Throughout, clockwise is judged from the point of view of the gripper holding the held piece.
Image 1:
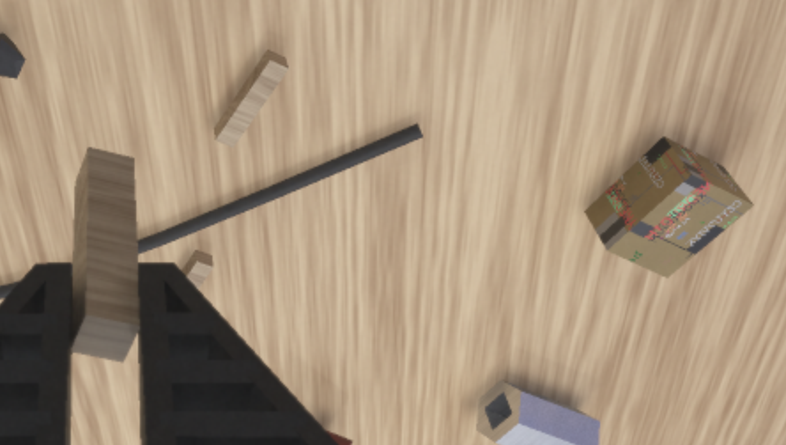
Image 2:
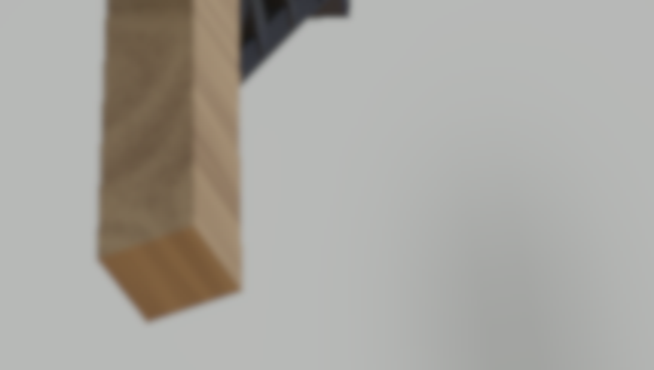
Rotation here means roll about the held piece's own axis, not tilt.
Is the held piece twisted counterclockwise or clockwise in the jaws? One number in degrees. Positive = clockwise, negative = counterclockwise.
17.3
